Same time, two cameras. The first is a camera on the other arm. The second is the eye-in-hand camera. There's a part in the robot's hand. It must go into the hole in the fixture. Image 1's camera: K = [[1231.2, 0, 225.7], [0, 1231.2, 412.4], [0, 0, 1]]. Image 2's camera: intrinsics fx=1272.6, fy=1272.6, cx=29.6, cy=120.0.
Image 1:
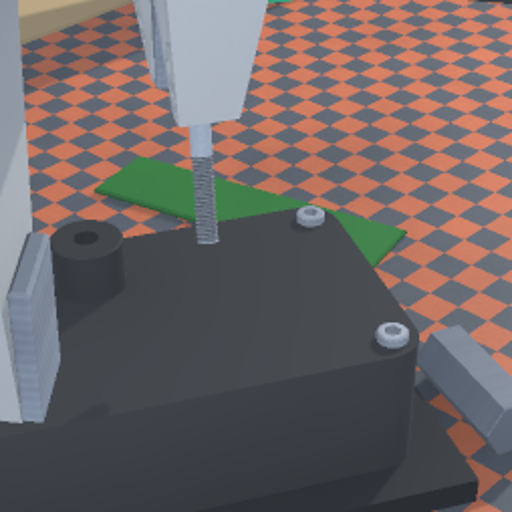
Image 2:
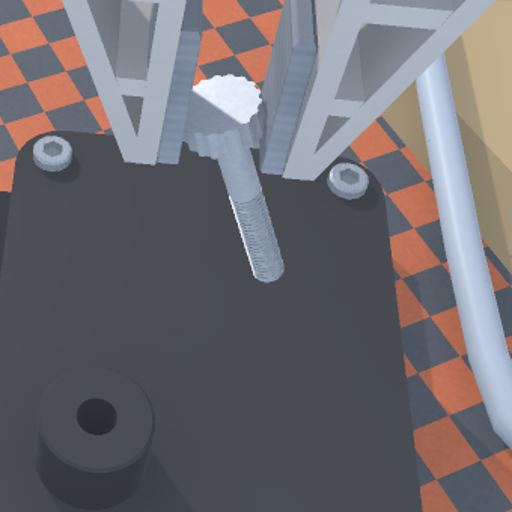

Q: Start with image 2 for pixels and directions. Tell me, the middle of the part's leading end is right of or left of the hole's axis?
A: Right
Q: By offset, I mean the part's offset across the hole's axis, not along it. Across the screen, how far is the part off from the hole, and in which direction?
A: 16.3 mm to the right
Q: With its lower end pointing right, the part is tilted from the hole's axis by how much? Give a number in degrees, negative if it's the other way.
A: 20.8
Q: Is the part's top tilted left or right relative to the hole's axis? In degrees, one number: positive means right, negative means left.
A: -20.8
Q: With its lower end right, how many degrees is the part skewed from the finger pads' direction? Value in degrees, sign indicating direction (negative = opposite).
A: 20.5
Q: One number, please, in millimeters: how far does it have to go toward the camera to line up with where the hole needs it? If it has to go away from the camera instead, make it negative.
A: +22.2 mm
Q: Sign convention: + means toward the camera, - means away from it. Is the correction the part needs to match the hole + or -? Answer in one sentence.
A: The correction is +.
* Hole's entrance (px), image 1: (85, 237)
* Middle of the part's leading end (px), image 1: (207, 241)
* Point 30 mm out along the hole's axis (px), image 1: (69, 91)
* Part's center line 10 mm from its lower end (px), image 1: (203, 185)
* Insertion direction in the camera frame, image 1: [0.02, 0.77, 0.64]
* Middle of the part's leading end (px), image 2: (268, 270)
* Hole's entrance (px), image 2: (96, 416)
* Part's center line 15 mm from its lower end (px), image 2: (244, 191)
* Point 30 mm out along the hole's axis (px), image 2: (118, 273)
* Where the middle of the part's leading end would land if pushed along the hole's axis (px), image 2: (259, 302)
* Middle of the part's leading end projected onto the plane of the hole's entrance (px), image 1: (209, 275)
